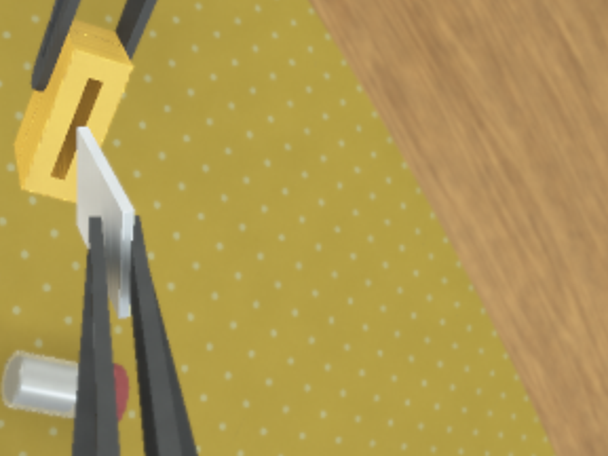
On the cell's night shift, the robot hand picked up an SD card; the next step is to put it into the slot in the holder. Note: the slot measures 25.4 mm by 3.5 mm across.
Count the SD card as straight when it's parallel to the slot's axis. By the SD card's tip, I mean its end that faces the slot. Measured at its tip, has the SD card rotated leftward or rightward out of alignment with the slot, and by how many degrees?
Leftward, 5.6°
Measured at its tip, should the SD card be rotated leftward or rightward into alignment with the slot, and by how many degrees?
Rightward, 5.6°
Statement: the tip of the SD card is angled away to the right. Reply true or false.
false
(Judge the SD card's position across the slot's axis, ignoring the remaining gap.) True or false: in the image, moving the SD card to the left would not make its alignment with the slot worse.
False
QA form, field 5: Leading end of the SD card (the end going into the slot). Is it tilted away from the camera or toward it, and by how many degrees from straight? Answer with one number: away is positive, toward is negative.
-4.2°
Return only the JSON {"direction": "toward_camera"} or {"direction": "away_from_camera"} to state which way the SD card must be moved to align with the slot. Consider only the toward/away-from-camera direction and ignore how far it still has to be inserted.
{"direction": "toward_camera"}
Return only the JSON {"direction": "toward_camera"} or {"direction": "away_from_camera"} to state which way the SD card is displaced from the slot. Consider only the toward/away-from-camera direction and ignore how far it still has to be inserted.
{"direction": "away_from_camera"}
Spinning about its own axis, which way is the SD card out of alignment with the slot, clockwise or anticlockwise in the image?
It's out anticlockwise.
